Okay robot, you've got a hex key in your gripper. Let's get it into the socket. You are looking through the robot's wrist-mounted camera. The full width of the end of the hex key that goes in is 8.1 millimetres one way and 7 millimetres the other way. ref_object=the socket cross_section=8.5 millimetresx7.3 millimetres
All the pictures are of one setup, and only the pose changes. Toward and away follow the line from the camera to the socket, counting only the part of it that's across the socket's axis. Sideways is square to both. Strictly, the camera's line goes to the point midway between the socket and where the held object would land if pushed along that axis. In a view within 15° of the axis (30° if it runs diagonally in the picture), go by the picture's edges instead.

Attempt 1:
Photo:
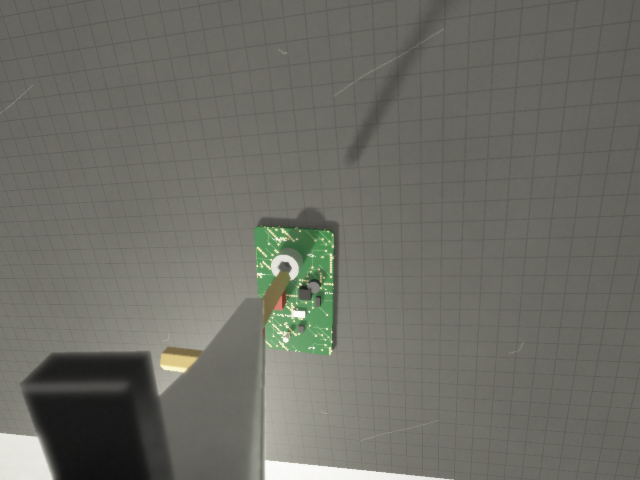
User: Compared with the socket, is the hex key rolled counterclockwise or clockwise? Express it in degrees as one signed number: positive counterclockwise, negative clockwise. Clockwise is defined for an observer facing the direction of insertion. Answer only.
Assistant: 0

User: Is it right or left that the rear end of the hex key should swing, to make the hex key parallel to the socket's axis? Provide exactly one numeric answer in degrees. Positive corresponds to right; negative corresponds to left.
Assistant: -1

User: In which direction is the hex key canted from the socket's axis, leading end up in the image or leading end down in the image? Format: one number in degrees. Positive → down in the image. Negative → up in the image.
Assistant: 0
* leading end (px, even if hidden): (284, 277)
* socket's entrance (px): (284, 268)

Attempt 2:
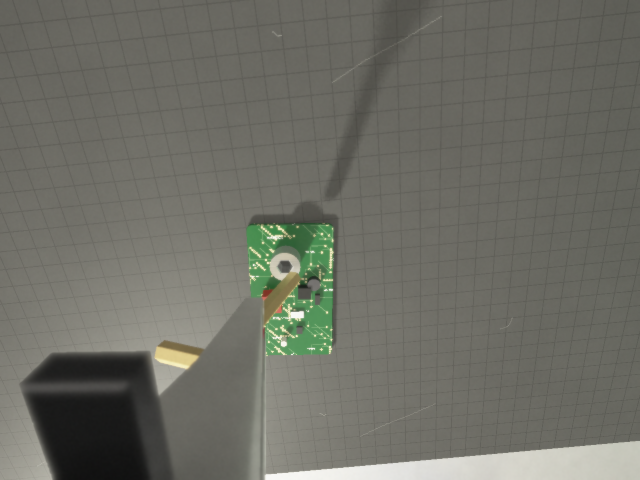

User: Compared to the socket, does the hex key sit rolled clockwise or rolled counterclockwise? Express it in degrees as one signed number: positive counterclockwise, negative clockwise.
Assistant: 0

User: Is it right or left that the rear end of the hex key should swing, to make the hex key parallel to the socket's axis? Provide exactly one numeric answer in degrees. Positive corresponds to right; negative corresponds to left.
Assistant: 19

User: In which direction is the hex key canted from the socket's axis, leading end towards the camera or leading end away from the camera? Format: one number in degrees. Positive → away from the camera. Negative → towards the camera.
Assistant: -4
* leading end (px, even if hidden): (294, 277)
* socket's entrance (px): (285, 267)

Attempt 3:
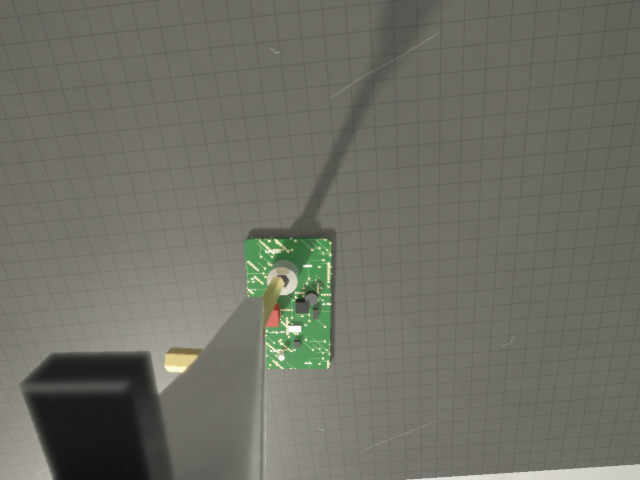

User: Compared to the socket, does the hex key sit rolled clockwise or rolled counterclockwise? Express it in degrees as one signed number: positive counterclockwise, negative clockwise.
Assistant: 0

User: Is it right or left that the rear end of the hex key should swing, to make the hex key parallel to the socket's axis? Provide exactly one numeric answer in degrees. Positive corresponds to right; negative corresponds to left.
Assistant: 5

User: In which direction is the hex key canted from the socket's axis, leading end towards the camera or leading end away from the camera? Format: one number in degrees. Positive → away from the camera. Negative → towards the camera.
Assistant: 2
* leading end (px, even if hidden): (277, 282)
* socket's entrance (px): (282, 281)

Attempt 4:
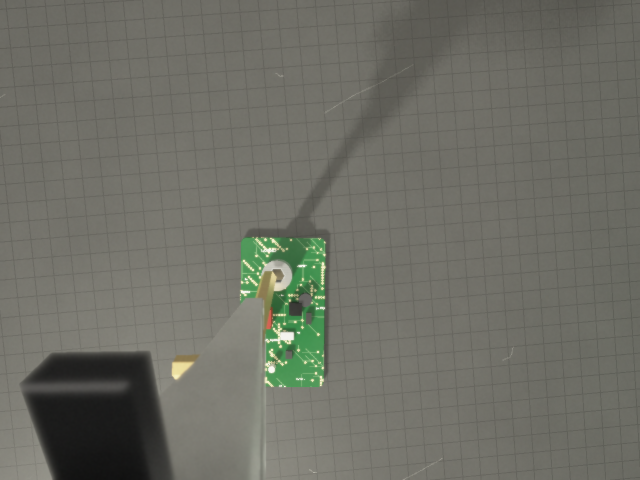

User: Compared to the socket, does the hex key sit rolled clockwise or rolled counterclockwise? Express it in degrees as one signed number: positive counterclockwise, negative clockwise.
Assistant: 1

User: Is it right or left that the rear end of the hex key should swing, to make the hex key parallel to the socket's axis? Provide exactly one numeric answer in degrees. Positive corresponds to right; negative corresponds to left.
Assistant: 0

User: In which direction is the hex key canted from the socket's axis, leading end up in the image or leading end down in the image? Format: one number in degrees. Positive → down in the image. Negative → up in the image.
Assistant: -19
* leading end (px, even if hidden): (268, 276)
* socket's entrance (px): (276, 275)

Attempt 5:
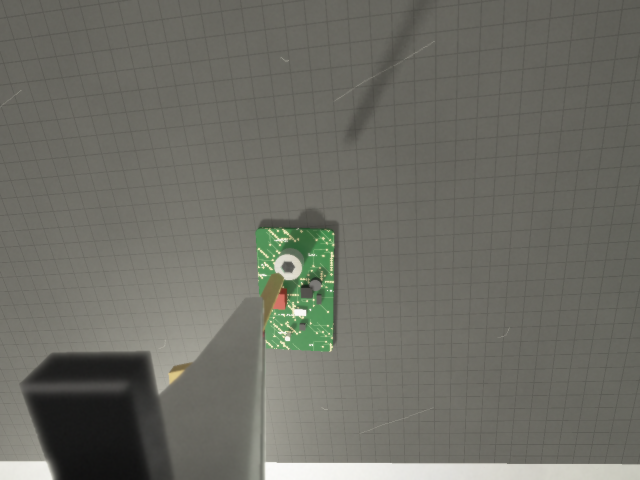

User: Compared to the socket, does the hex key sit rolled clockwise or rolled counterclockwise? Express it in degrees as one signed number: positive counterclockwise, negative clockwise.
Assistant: 16

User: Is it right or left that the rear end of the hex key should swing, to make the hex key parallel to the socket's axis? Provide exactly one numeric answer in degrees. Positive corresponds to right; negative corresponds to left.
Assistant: 0

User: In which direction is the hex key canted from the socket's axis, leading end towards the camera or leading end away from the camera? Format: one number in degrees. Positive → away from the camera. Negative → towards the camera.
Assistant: 0
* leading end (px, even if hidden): (277, 278)
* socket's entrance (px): (288, 267)

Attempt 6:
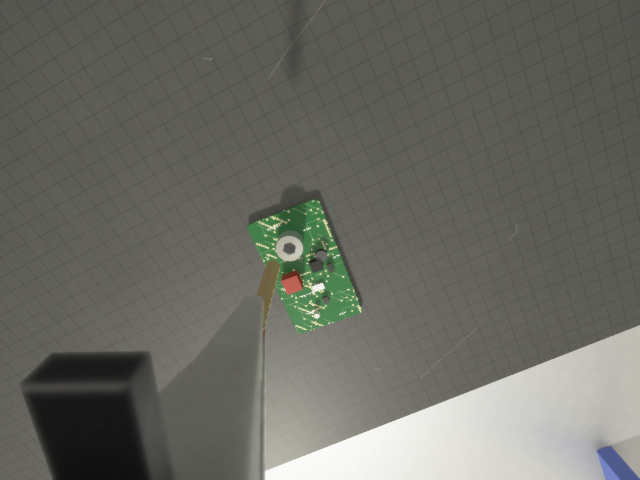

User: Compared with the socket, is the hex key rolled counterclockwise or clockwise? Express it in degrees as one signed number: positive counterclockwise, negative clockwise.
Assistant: -3

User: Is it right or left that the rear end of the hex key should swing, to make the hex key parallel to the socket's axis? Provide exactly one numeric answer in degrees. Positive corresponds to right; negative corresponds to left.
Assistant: 2

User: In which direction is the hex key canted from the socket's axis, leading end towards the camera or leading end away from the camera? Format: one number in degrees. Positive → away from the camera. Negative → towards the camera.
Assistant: -8
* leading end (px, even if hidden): (273, 265)
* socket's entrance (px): (289, 248)

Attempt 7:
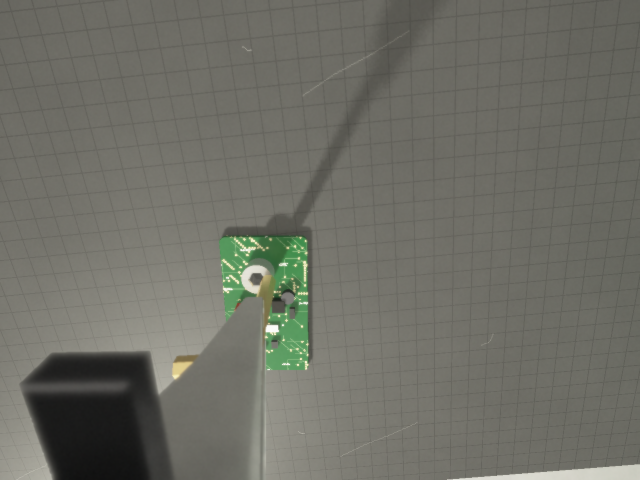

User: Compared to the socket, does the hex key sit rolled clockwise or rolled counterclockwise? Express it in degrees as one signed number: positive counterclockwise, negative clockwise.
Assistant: 3

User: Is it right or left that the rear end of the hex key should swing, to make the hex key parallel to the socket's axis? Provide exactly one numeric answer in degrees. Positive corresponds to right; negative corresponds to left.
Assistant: -1

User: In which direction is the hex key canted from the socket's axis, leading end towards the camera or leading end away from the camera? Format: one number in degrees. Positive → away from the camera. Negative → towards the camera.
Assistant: 1
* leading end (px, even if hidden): (268, 280)
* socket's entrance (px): (256, 279)

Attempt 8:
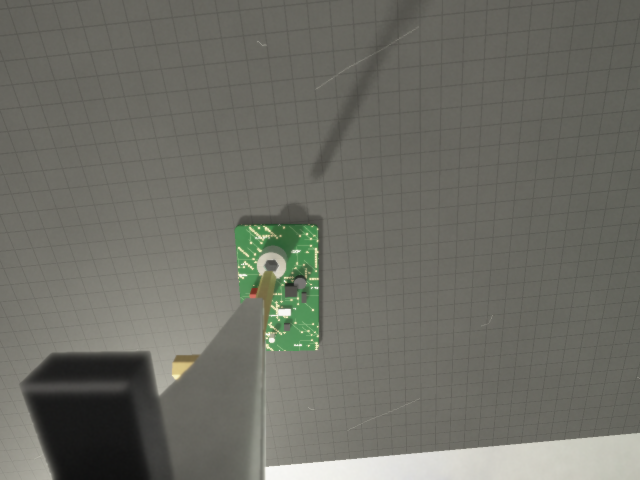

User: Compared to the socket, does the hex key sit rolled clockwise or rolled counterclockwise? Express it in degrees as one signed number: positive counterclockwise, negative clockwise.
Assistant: 0

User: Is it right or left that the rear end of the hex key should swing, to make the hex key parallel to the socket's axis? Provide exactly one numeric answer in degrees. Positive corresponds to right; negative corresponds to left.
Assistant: 0

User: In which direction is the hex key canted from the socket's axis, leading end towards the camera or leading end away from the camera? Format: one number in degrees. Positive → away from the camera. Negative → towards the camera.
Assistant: 0
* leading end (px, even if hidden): (268, 276)
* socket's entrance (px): (271, 266)
